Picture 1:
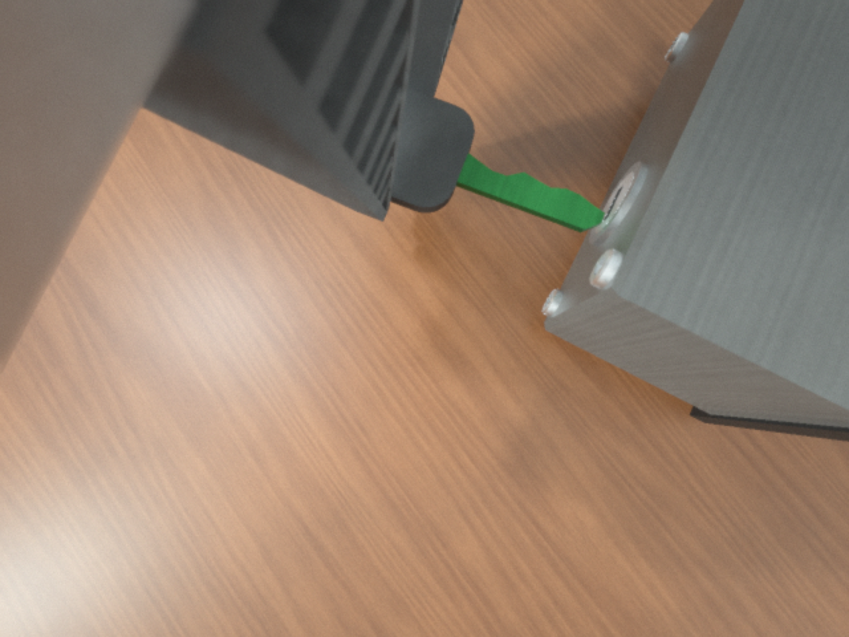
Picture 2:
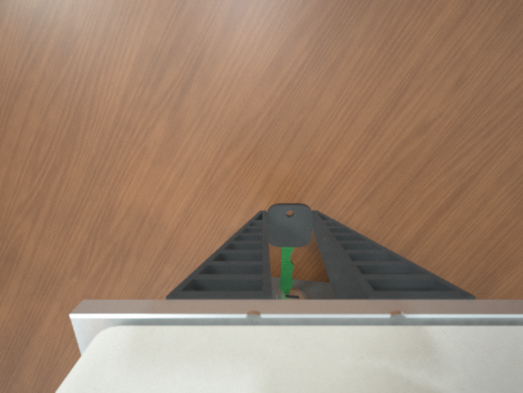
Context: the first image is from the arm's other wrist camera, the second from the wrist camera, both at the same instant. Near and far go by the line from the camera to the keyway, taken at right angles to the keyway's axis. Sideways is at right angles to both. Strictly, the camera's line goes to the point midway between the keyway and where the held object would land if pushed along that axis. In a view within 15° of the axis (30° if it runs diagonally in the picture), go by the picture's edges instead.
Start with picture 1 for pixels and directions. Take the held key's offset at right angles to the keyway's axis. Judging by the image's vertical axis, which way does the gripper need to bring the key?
Up

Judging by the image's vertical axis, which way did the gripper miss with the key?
Down

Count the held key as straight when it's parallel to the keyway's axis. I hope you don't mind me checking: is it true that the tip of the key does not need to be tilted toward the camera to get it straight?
No

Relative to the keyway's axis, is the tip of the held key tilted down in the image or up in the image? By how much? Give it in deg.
Up, 5°

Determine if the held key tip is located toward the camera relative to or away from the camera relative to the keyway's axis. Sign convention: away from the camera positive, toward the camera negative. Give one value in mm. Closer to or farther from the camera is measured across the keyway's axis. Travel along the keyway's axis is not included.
0.7
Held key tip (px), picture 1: (601, 219)
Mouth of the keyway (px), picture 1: (613, 203)
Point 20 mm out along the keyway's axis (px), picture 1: (528, 162)
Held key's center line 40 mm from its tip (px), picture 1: (428, 155)
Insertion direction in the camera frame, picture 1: [0.89, 0.46, -0.07]
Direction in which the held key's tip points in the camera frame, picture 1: [0.93, 0.36, -0.02]
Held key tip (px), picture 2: (286, 292)
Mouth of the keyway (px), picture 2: (292, 296)
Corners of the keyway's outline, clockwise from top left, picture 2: (285, 294), (298, 295), (299, 298), (285, 297)
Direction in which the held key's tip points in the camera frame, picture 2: [0.00, 0.95, 0.33]
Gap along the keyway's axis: 0.3 mm
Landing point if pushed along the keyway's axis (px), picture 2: (286, 293)
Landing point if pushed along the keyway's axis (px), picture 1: (602, 220)
